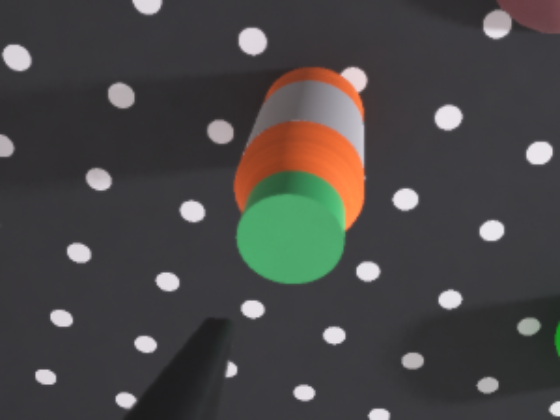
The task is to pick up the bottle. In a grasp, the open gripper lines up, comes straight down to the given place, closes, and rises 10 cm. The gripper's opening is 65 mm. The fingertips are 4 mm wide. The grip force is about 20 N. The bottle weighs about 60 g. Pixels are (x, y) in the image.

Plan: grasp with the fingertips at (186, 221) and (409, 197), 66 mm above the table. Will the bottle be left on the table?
No.
